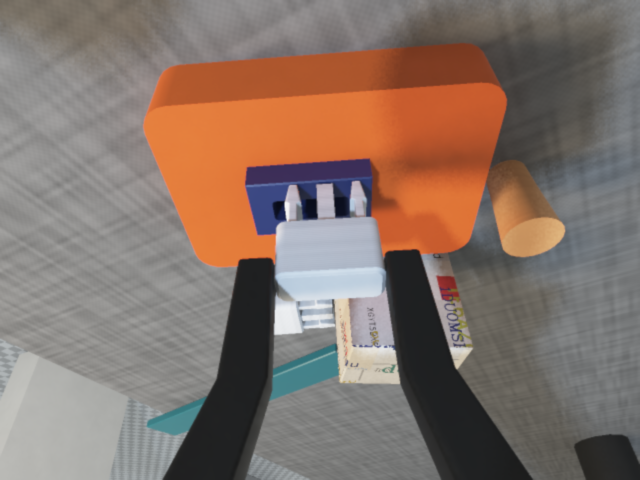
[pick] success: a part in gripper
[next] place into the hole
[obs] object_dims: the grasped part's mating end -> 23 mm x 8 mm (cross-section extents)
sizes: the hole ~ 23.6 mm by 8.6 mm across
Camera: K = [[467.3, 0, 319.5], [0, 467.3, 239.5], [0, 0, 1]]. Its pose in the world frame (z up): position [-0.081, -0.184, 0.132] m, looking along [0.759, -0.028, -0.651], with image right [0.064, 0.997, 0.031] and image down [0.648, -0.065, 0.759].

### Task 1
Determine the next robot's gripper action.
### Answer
Tilt the part's rear end 4° further from the camera, pivoting on its tip. Shift the part 4 mm to the left and 7 mm further from the camera. Then guide it straight in.
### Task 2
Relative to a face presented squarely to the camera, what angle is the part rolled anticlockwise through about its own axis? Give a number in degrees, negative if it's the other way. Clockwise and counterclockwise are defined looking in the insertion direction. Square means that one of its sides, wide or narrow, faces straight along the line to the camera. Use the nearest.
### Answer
0
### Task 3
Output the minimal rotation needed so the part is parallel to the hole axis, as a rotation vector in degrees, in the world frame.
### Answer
[0, 4, 0]
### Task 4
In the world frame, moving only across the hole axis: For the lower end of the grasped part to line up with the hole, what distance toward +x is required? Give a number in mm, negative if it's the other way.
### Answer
7
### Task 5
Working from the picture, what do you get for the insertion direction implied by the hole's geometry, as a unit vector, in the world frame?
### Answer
[0.00, 0.00, -1.00]
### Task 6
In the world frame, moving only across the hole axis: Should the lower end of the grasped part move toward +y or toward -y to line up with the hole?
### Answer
-y
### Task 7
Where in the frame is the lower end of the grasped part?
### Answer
(325, 193)
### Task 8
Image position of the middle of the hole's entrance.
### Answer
(311, 208)
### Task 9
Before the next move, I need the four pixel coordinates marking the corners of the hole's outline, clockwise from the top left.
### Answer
(271, 201), (349, 196), (349, 215), (275, 220)
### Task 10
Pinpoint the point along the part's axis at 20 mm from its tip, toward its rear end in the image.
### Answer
(327, 241)
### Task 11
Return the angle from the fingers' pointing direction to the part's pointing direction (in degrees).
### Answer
4
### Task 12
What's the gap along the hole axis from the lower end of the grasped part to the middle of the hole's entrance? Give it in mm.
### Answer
1 mm
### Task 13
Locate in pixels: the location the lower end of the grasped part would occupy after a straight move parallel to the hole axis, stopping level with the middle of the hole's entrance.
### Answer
(324, 190)
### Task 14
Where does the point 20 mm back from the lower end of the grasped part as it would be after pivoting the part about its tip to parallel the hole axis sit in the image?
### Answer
(327, 245)
